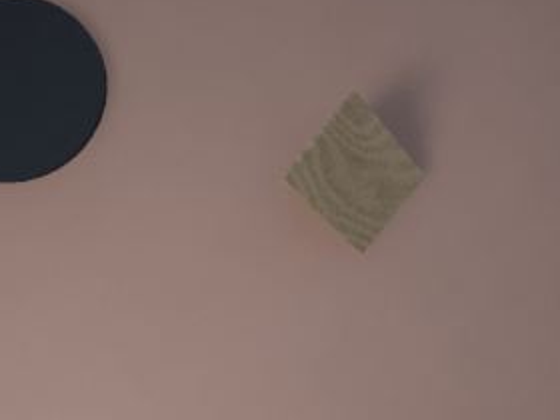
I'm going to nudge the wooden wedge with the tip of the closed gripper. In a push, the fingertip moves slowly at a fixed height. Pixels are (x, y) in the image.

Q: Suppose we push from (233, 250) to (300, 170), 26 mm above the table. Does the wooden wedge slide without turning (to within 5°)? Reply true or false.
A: false
